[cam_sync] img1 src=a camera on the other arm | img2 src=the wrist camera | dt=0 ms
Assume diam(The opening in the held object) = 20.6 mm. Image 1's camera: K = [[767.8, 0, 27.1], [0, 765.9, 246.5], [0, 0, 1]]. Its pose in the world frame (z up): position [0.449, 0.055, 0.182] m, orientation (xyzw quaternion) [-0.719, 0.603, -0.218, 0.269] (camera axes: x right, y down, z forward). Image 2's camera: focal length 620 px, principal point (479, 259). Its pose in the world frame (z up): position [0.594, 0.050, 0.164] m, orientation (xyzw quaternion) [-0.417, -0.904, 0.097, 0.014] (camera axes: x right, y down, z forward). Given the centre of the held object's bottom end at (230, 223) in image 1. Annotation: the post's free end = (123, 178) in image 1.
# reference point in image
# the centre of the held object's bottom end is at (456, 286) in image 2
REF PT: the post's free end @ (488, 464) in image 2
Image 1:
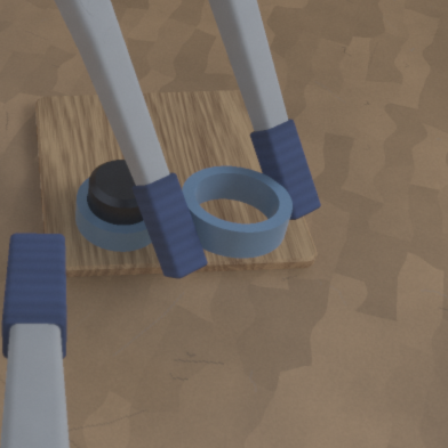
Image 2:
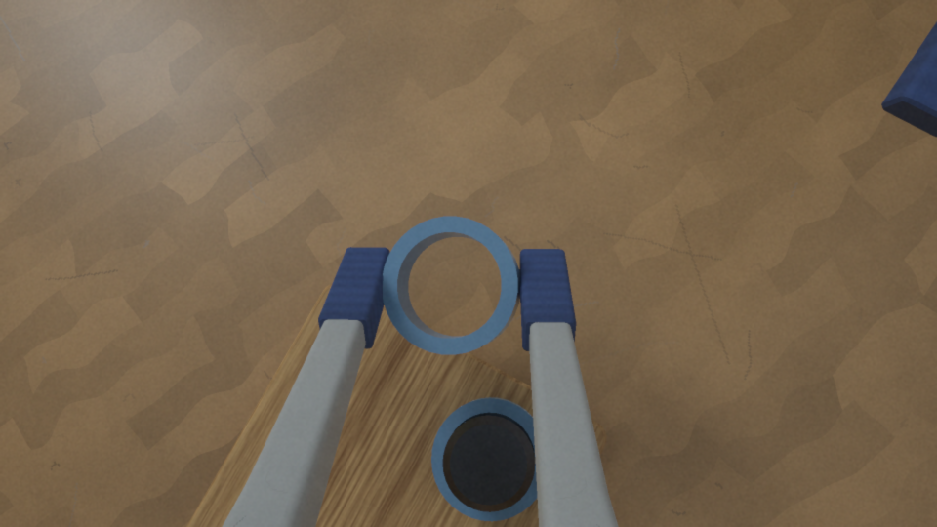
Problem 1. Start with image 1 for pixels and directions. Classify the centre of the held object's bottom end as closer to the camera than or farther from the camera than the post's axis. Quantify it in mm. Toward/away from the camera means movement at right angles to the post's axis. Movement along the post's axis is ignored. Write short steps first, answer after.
Leading end at (230, 223), post at (123, 178)
Gap along the axis ≈ 11.8 mm
Pushed straight on, it lands at (221, 253)
Its miss has a component of 56.0 px closer to the camera
Scale that way ≈ 2.59 px/mm
Offset = 56.0 / 2.59 = 21.6 mm
Final answer: 21.6 mm closer
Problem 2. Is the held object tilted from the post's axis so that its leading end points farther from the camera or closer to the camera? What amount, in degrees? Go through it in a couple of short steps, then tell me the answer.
Leading end at (230, 223)
10 mm back along its center line: (237, 192)
If it were straight, that would be at (238, 196)
The difference has a component of 4.1 px farther from the camera
At about 2.84 px/mm, that's 4.1 / 2.84 = 1.4 mm
Its tail end leans asin(1.4 / 10) = 8° that way, so its leading end points closer to the camera
Final answer: 8° closer
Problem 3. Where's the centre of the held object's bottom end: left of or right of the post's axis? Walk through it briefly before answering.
Leading end at (230, 223), post at (123, 178)
Gap along the axis ≈ 11.8 mm
Pushed straight on, it lands at (221, 253)
Its miss has a component of 110.4 px right
Scale that way ≈ 3.64 px/mm
Offset = 110.4 / 3.64 = 30.3 mm
Final answer: Right
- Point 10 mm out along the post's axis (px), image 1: (126, 153)
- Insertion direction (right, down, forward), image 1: [0.01, 0.65, 0.76]
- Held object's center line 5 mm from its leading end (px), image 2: (452, 285)
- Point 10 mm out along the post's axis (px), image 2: (486, 471)
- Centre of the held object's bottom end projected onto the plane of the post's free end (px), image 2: (461, 293)
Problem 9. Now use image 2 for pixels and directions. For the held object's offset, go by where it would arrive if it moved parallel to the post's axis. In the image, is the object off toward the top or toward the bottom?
Top
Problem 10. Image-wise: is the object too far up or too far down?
Too far up
